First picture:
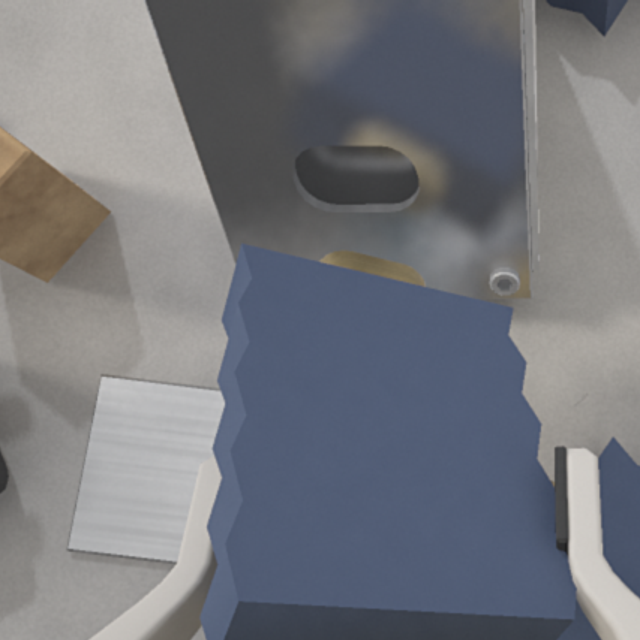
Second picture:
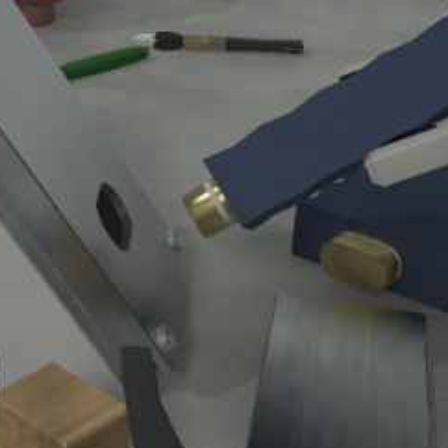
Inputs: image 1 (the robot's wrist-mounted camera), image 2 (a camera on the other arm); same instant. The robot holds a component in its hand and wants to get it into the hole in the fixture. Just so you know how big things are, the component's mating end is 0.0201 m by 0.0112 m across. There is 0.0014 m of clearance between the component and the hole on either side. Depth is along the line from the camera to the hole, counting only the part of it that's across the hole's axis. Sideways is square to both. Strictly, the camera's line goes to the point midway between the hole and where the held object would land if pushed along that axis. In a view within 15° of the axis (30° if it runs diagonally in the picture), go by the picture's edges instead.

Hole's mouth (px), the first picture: [356, 180]
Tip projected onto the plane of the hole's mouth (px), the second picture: [140, 247]
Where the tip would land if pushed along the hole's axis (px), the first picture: [379, 230]
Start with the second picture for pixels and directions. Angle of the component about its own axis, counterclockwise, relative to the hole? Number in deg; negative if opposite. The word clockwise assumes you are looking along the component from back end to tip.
-26
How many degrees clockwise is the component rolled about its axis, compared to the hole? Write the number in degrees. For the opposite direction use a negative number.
26
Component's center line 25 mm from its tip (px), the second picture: [288, 164]
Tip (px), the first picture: [369, 279]
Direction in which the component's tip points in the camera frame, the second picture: [-0.85, 0.50, 0.17]
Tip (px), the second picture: [195, 218]
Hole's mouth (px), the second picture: [114, 216]
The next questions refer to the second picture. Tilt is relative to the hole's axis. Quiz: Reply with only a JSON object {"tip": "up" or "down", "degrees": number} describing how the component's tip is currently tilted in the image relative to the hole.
{"tip": "down", "degrees": 2}
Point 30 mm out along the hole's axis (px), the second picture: [224, 155]
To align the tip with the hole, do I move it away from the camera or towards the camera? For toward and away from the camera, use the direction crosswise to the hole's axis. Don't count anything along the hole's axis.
Towards
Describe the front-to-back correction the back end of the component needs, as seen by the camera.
Leaning toward the camera
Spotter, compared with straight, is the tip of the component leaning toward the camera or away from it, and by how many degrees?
Toward the camera, 10°
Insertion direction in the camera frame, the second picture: [-0.82, 0.46, 0.34]
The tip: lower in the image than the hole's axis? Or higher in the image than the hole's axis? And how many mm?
Lower, 9.5 mm
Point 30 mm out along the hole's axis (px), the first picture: [331, 282]
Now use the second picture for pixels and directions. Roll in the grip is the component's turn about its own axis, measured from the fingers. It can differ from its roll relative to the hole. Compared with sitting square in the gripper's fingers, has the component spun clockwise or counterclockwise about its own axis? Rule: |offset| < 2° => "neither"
Clockwise
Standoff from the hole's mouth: 15.3 mm
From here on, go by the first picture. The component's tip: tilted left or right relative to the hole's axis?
Left
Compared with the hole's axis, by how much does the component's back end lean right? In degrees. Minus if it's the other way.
10
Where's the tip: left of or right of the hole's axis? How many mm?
Right, 6.1 mm
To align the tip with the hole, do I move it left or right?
Left
